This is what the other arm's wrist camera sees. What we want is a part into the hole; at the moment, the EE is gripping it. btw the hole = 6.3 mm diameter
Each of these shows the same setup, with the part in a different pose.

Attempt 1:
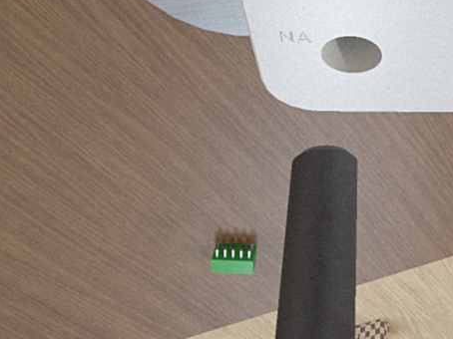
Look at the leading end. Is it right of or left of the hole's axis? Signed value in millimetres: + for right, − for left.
-1.3

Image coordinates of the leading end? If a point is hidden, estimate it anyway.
[325, 156]

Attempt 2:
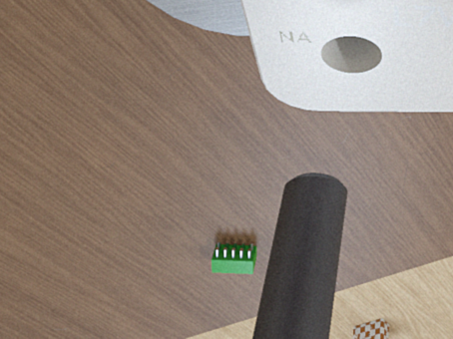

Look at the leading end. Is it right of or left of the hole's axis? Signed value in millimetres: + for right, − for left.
-1.8

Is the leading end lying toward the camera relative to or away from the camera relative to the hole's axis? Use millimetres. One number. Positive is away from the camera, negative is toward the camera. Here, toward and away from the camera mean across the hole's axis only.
3.2

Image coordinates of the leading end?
[317, 183]

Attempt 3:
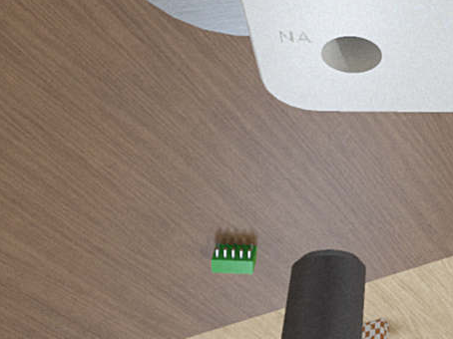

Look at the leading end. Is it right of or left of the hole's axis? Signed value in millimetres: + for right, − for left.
0.0

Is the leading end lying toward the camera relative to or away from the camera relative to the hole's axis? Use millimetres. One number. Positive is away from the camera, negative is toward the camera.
0.0

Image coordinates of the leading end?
[330, 259]

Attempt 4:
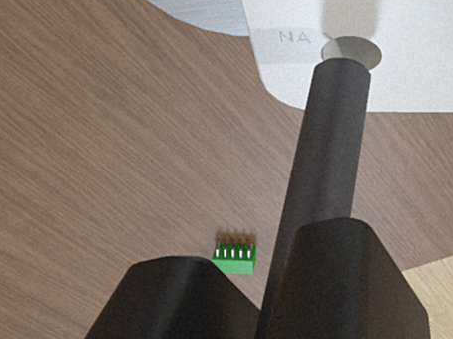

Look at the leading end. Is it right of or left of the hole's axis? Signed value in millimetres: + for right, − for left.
-0.6

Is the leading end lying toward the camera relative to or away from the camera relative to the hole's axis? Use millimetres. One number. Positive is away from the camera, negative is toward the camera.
-1.3

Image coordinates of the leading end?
[343, 67]

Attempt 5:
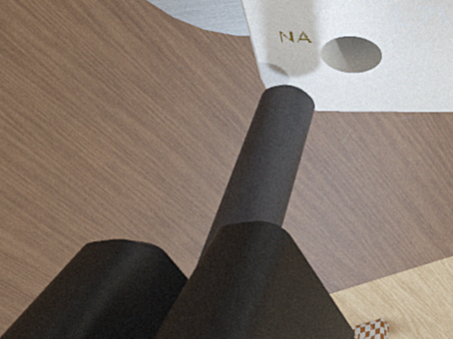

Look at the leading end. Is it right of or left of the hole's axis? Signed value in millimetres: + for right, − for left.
-5.6

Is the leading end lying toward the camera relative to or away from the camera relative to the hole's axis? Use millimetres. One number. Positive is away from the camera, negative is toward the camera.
5.5

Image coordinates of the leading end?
[289, 98]
